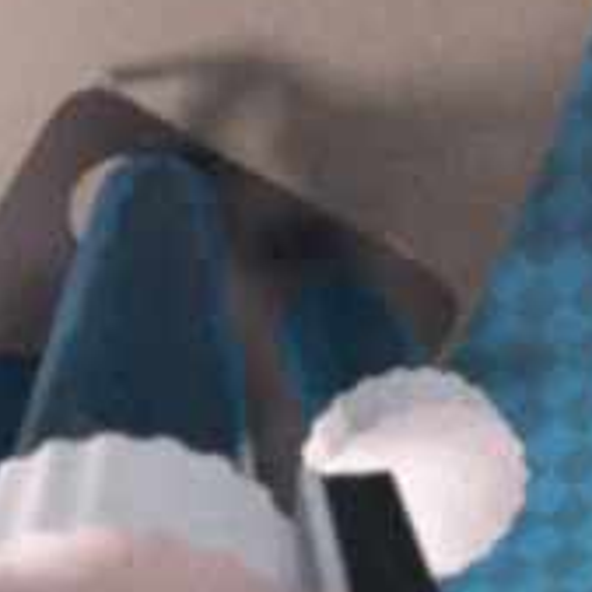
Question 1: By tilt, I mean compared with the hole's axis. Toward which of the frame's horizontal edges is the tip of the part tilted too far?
Toward the top edge
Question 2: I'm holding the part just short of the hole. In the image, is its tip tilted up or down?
Up
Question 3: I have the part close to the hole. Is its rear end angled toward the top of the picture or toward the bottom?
Bottom
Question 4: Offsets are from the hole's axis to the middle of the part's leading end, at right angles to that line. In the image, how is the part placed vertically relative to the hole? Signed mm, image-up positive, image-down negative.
+2.1 mm
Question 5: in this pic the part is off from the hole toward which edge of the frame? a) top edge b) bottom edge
a
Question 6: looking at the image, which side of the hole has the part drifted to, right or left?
right
